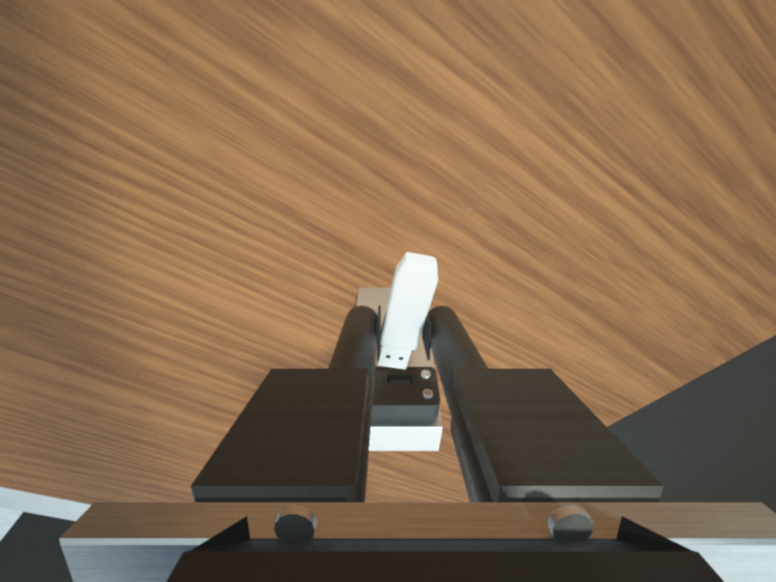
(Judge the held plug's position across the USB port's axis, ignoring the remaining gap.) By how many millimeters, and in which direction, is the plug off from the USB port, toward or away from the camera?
8.9 mm toward the camera
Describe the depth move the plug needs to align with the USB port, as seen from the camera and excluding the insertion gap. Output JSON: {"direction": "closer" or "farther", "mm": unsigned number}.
{"direction": "farther", "mm": 8.9}
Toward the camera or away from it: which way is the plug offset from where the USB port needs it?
Toward
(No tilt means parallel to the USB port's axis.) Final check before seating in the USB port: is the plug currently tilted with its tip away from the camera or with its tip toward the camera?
It is tilted with its tip 6° toward the camera.
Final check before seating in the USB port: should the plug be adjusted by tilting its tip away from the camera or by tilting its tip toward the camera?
It should be adjusted by tilting its tip 6° away from the camera.
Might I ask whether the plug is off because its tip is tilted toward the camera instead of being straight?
Yes
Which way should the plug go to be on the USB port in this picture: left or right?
right
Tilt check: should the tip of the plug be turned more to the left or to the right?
right
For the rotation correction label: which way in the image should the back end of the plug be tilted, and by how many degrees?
Left, 11°
